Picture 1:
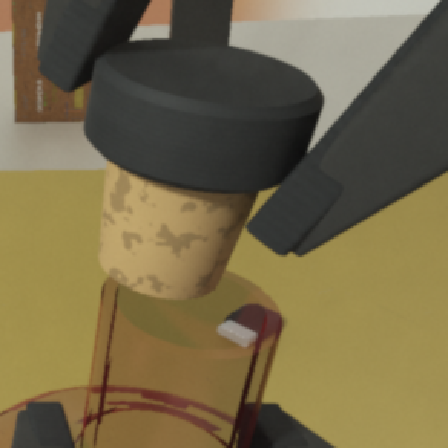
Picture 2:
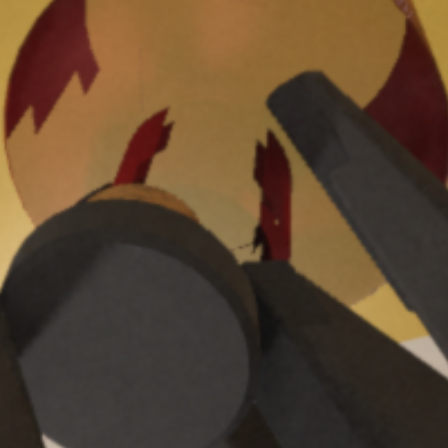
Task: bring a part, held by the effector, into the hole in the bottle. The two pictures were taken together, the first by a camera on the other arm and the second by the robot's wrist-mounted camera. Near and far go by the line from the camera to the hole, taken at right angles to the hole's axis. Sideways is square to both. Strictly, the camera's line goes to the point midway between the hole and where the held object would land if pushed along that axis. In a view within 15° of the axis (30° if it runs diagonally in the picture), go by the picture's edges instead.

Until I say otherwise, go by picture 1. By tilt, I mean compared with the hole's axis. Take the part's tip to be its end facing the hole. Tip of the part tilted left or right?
Left
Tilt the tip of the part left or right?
Right
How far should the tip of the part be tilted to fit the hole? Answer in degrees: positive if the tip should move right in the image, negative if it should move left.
+3°
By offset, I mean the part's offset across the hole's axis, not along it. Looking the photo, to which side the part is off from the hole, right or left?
Left
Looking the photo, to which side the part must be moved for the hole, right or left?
Right
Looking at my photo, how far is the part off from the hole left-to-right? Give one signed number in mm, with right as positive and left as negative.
-4.5 mm
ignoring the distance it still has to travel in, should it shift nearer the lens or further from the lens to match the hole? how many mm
nearer the lens, 3.4 mm
